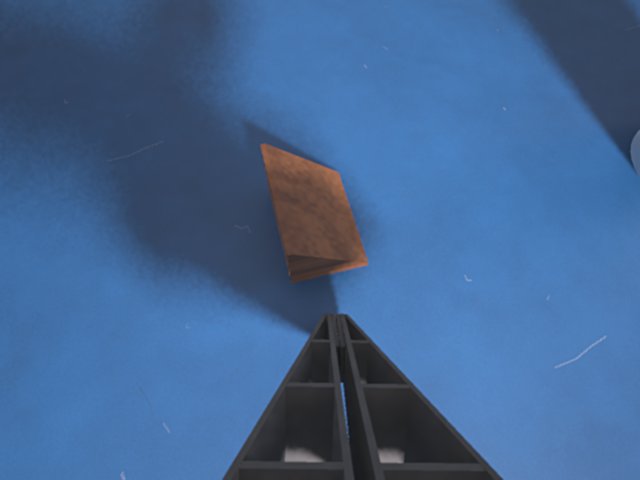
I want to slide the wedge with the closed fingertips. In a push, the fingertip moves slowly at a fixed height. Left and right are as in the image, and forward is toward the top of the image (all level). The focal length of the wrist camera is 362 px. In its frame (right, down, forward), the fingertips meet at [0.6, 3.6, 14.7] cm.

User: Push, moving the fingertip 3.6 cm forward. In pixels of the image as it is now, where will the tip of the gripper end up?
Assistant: [333, 246]

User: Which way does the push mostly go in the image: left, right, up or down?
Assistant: up

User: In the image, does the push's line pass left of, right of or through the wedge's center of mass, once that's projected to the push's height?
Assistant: Right of it

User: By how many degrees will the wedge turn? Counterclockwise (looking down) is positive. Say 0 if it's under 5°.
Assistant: 13

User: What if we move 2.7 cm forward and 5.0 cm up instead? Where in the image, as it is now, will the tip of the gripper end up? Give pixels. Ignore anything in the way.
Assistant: [344, 213]
